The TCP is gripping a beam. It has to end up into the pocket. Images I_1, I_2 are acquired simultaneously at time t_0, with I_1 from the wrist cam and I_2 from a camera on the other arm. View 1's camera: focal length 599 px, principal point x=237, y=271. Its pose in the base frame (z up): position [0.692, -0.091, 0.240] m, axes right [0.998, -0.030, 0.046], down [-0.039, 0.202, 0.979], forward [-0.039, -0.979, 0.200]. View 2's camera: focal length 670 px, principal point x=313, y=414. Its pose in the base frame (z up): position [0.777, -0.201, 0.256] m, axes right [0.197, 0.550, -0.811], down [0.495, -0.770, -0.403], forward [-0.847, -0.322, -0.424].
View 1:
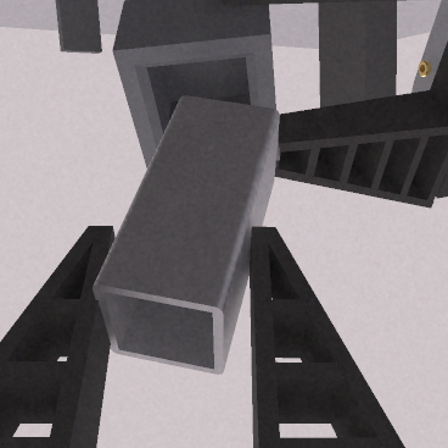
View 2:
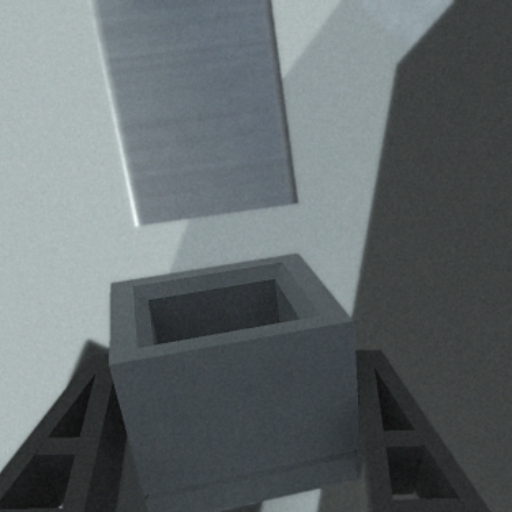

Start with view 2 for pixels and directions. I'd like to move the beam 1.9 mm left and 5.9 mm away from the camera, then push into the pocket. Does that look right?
No. Tilt the beam's tail end 12.9° toward the camera, pivoting on its leading end. Twist it 7.2° counterclockwise, as seen from its tail end. Then make that move, and guide it straight in.

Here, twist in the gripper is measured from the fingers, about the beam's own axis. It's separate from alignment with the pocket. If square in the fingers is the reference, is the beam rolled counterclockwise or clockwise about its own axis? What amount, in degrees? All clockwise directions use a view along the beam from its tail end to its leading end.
counterclockwise, 0.2°
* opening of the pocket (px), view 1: x=203, y=110
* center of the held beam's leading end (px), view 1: x=228, y=142
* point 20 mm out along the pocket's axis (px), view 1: x=200, y=169
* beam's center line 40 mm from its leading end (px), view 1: x=174, y=297
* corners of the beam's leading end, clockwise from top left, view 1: x=178, y=94, x=280, y=109, x=273, y=186, x=184, y=171
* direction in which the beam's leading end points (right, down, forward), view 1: [0.22, -0.77, 0.61]
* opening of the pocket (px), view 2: x=219, y=299
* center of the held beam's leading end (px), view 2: x=219, y=213
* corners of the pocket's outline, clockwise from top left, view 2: x=145, y=288, x=273, y=267, x=303, y=312, x=151, y=339
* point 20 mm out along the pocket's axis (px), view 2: x=196, y=161
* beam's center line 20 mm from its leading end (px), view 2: x=191, y=46
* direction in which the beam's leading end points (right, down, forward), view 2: [0.13, 0.94, 0.32]
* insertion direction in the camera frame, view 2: [0.08, 0.85, 0.52]
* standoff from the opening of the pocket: 14.1 mm
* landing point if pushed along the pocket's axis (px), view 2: x=234, y=312
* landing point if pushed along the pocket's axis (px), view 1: x=229, y=102
